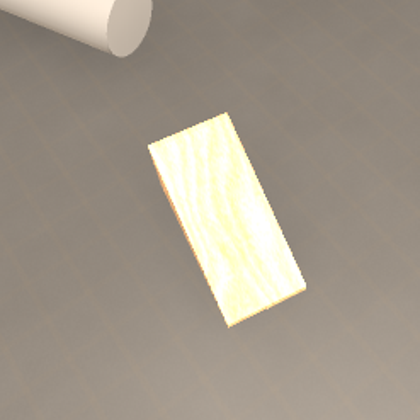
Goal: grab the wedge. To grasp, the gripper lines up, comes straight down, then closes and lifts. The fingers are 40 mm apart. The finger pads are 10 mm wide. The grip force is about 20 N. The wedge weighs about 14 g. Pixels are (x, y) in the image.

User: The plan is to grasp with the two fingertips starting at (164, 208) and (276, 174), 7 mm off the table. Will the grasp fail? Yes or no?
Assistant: No
